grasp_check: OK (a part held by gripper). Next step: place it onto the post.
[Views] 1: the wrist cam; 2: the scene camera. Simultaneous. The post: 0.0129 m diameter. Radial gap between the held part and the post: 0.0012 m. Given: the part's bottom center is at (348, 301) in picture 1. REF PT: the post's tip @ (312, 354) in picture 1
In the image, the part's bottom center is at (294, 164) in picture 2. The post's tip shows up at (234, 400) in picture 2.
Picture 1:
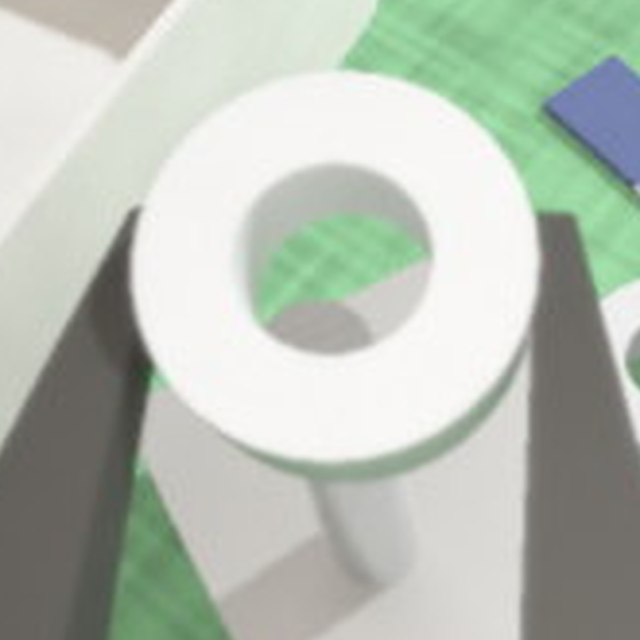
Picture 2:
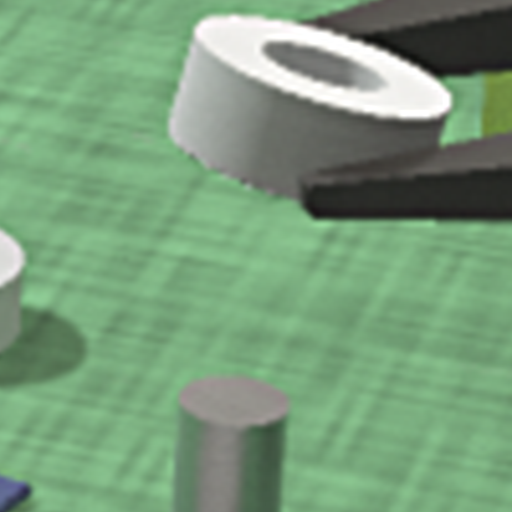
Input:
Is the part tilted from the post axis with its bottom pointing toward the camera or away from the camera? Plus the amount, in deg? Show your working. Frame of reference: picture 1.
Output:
Bottom at (348, 301)
10 mm back along its center line: (334, 265)
If it were straight, that would be at (331, 237)
The difference has a component of 25.8 px toward the camera
At about 11.11 px/mm, that's 25.8 / 11.11 = 2.3 mm
Its rear end leans asin(2.3 / 10) = 13° that way, so its bottom points away from the camera
Answer: Away, 13°
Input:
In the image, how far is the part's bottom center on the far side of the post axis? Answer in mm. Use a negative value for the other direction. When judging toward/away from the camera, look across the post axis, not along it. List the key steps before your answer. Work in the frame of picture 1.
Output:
Picture 1: bottom at (348, 301), post at (312, 354)
Picture 2: bottom at (294, 164), post at (234, 400)
Let g be the gap along the axis, d the offset away from picture 1's camera, and s the offset to the right in picture 1
s ≈ 4.5 mm
In picture 1 it looks 3.2 mm out along the axis: 0.48 g + 0.88 d - 0.03 s = 3.2
In picture 2 it looks 27.6 mm out along the axis: 0.89 g - 0.3 d + 0.33 s = 27.6
Solving: g = 25.9 mm, d = -10.3 mm
Answer: -10.3
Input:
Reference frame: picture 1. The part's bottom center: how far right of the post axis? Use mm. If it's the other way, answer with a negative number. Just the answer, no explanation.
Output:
4.5
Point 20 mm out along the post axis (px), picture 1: (280, 252)
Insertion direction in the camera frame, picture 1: [0.01, 0.59, 0.81]
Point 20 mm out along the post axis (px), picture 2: (248, 243)
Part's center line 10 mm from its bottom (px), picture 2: (318, 83)
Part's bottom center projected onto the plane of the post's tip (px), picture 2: (276, 365)
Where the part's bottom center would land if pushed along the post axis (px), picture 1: (381, 428)
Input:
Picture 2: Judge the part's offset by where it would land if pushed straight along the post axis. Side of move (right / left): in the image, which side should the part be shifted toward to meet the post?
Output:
Left
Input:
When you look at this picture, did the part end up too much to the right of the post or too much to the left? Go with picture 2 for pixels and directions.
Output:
right
